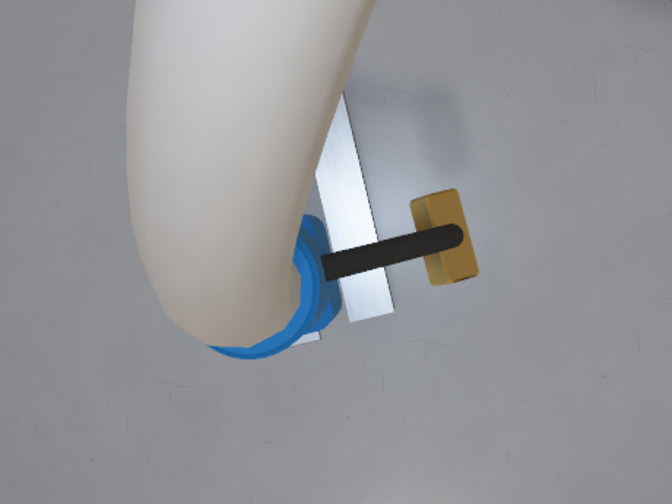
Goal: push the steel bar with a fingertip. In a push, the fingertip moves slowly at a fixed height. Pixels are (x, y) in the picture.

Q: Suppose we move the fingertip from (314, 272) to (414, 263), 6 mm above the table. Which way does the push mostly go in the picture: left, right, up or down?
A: right

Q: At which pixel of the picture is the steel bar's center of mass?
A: (345, 197)

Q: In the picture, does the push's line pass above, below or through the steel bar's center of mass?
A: Below it

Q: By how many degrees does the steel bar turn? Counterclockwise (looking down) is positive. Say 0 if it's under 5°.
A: 34
